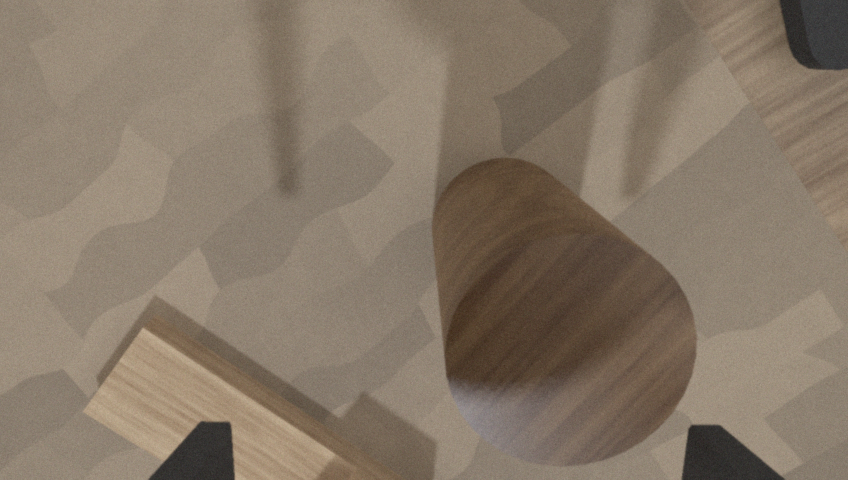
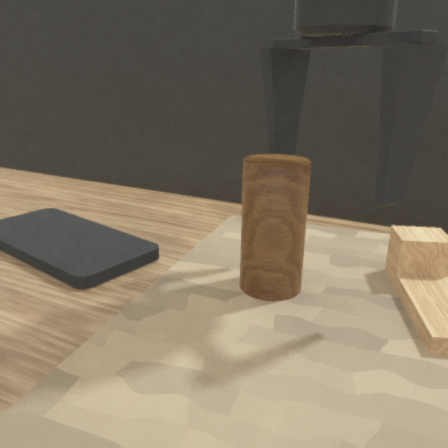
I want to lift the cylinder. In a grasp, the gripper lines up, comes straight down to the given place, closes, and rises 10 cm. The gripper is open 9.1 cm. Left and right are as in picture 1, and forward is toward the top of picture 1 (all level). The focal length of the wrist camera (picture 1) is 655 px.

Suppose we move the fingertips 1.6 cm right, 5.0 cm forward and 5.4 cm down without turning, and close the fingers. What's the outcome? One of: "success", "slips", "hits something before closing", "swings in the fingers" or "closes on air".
success

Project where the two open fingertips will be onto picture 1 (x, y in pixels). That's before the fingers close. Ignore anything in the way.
(336, 163) and (683, 168)

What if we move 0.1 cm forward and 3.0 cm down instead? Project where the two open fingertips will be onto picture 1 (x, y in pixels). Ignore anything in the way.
(266, 379) and (635, 382)

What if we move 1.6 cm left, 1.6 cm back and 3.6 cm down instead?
(214, 426) and (562, 428)

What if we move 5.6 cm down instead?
(286, 340) and (606, 343)

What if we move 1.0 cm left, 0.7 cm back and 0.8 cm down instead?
(200, 461) and (621, 464)

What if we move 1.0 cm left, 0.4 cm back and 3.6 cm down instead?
(233, 385) and (589, 388)

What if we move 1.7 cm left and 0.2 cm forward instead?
(146, 447) and (601, 449)

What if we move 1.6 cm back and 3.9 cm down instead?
(277, 424) and (620, 426)
